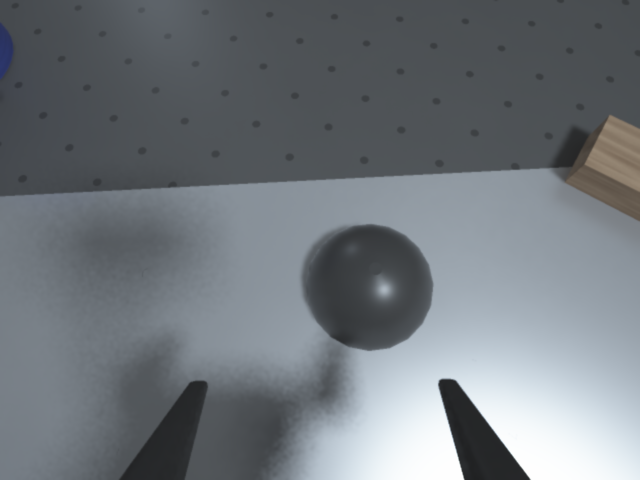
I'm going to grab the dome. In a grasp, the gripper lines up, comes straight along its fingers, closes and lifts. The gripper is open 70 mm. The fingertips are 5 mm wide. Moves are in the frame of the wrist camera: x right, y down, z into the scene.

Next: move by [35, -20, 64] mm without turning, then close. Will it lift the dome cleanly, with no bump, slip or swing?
No

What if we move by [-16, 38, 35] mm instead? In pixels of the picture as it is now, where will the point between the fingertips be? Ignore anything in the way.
[280, 452]

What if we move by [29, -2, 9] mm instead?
[410, 368]

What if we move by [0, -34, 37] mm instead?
[322, 264]

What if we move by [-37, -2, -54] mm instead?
[119, 470]
